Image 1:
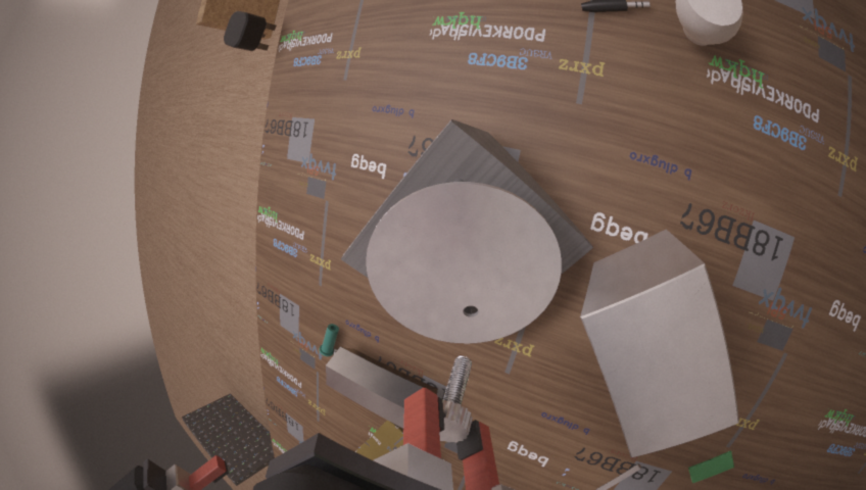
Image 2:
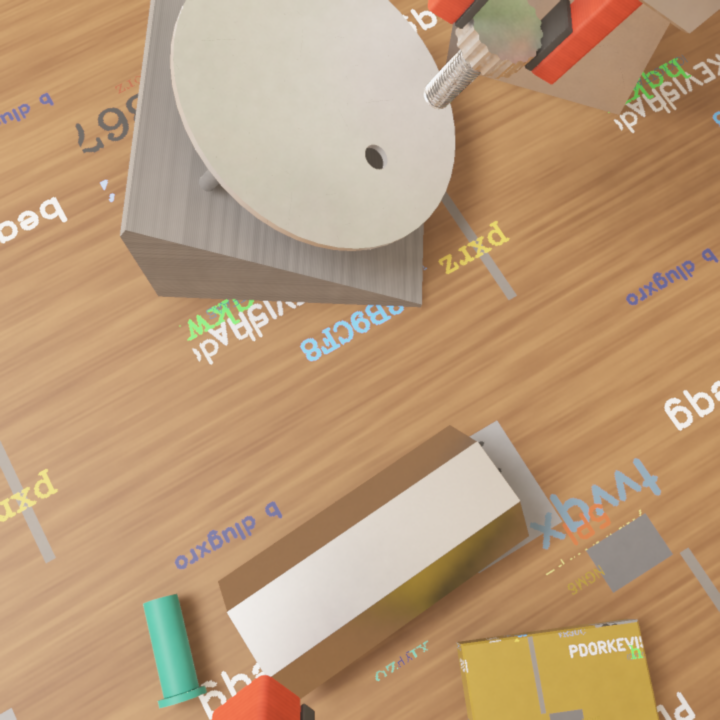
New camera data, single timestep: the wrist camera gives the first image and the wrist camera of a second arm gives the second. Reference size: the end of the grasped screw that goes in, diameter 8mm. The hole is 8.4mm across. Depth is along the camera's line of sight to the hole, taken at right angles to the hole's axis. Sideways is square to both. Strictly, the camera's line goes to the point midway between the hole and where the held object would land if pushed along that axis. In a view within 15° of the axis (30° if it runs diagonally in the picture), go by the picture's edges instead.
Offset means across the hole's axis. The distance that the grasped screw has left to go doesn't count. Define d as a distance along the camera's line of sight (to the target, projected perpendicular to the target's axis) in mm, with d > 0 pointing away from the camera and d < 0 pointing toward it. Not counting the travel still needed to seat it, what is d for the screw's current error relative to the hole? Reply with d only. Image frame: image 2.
-2
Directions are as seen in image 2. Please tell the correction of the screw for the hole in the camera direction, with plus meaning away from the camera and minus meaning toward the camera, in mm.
+2 mm
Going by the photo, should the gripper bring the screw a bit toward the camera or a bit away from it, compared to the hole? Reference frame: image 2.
A bit away from the camera, 2 mm.
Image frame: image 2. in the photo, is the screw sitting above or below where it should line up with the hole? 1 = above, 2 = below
1
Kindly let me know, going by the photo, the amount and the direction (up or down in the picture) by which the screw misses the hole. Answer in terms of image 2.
Up, 3 mm
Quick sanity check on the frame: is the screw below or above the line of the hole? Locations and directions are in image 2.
Above
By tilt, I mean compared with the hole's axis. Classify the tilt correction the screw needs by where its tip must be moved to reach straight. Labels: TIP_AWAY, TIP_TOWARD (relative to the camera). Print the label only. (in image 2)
TIP_TOWARD
